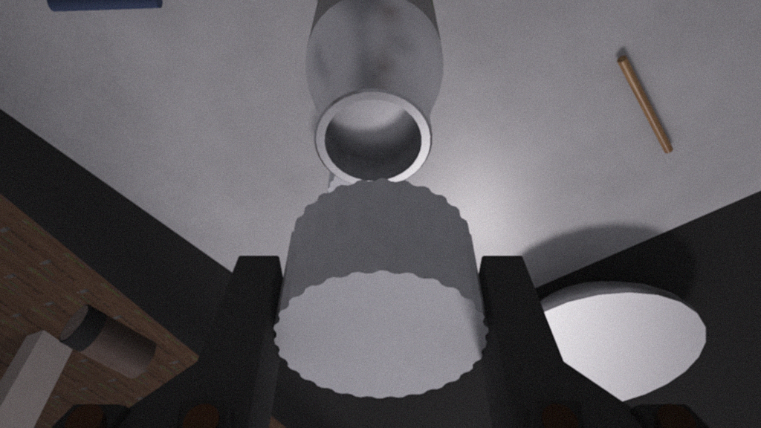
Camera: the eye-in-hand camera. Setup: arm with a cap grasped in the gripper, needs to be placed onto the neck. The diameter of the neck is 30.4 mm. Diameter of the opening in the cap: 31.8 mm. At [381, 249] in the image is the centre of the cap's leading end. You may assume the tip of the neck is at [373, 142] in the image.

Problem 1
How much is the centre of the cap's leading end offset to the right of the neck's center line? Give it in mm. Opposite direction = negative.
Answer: 2.0

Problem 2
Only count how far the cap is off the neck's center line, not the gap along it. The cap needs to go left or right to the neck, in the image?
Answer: Left

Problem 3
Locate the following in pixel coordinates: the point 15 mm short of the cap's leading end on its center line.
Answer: [381, 309]

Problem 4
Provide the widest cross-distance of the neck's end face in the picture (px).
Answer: 114 px

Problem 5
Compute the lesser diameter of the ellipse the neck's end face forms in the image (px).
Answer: 94 px

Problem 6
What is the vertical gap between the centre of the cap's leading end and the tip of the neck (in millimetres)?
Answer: 38.6 mm

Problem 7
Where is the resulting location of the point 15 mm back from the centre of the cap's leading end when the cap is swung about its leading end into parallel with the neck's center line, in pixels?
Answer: [381, 309]

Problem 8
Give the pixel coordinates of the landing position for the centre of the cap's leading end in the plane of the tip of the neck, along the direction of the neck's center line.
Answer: [381, 140]
